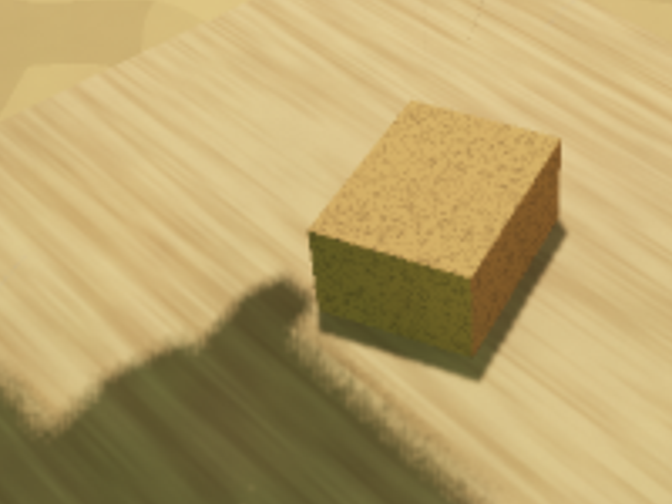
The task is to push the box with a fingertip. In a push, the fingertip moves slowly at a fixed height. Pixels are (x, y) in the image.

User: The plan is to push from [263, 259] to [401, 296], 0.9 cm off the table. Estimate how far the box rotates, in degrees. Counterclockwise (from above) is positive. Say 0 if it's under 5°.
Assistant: 35

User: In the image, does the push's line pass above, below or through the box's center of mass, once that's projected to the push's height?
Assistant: Below it

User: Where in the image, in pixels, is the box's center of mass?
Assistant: [440, 223]

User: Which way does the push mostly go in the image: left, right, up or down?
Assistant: right
